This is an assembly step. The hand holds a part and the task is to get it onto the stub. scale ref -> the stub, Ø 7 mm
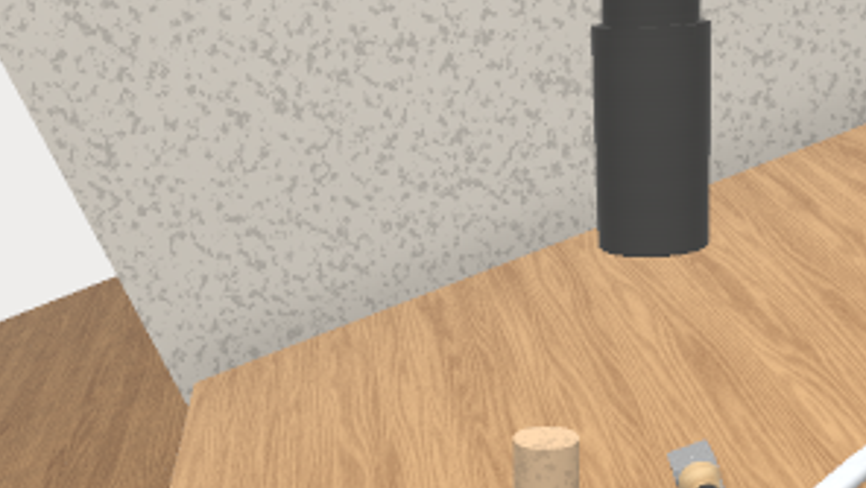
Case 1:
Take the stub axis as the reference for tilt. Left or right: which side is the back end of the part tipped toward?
Left
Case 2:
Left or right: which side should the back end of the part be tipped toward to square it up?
Right
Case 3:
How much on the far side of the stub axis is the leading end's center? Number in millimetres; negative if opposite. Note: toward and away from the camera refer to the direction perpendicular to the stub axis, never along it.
31.5
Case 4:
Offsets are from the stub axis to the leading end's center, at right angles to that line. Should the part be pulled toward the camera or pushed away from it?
pulled
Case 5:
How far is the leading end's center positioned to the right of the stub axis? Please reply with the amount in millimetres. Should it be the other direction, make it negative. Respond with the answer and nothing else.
11.7
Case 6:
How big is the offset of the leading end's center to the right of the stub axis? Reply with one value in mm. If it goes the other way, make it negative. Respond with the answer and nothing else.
11.7
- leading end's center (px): (653, 245)
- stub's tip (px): (546, 437)
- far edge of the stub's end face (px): (547, 426)
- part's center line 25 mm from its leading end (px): (650, 15)
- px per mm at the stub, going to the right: 9.5
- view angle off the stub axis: 70 deg
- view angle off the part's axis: 78 deg
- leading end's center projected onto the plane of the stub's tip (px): (650, 349)
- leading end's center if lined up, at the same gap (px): (545, 316)
